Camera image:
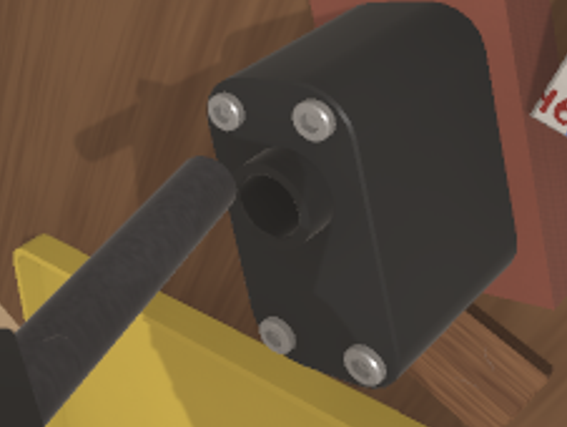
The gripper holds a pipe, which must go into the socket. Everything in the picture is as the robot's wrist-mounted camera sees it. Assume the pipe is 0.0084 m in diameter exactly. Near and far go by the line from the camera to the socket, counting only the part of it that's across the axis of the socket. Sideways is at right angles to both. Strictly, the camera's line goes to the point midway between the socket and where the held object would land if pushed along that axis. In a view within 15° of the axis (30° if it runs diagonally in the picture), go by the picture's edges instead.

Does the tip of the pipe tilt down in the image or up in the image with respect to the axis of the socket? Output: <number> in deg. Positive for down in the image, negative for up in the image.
-9
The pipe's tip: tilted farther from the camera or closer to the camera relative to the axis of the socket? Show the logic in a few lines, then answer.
If it were straight, the pipe would be seen about 50° from end-on
It's seen about 38° from end-on
Its tail end leans 50 - 38 = 12° closer to the camera, so its tip points farther from the camera
So: farther
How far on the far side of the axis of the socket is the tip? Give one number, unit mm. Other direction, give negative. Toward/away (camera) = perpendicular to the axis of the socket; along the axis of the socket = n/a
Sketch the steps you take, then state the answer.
Tip at x=207, y=183, socket at x=267, y=206
Gap along the axis ≈ 12.7 mm
Pushed straight in, it lands at x=263, y=147
Its miss has a component of 31.6 px closer to the camera
Scale that way ≈ 4.7 px/mm
Offset = 31.6 / 4.7 = 6.7 mm
So: -6.7
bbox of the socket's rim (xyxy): [239, 174, 297, 238]
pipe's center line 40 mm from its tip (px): x=50, y=355
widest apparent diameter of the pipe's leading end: 63 px
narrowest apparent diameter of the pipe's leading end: 47 px
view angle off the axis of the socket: 47 degrees
